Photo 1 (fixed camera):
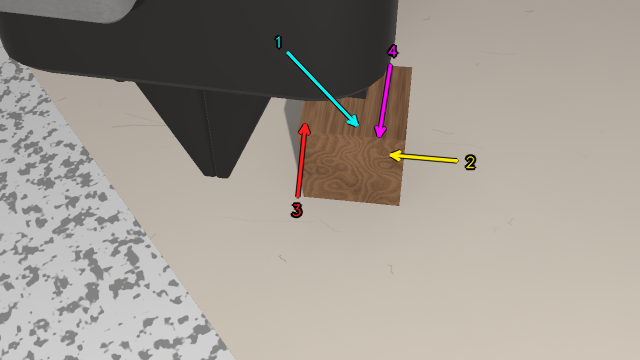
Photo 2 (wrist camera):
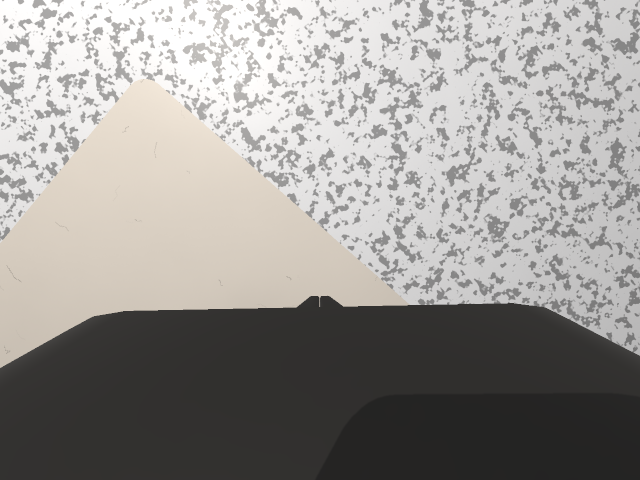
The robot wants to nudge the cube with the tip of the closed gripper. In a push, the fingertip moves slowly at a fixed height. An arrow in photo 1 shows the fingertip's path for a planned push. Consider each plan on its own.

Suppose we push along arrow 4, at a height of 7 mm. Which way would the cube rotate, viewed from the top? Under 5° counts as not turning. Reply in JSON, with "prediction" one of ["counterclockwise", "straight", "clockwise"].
{"prediction": "clockwise"}

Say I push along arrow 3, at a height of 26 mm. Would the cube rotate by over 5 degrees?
Yes
